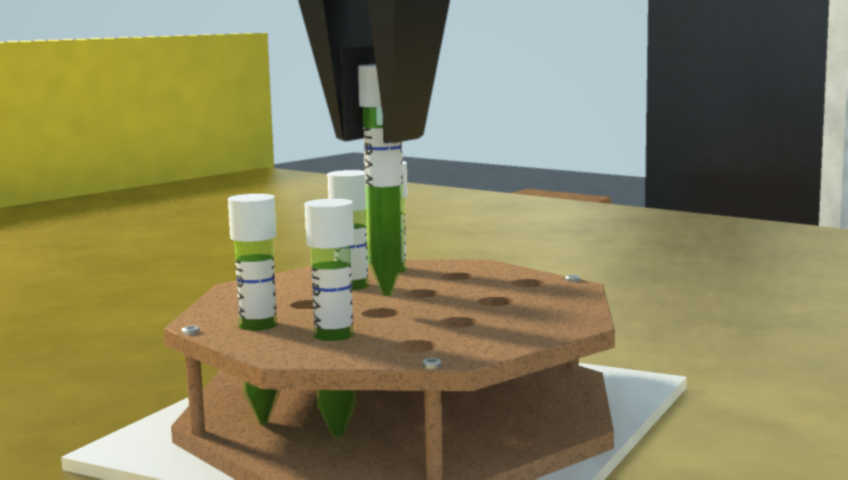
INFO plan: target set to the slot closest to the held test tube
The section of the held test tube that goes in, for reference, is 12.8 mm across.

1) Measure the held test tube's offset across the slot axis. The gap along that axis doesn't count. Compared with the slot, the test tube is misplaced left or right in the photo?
Right
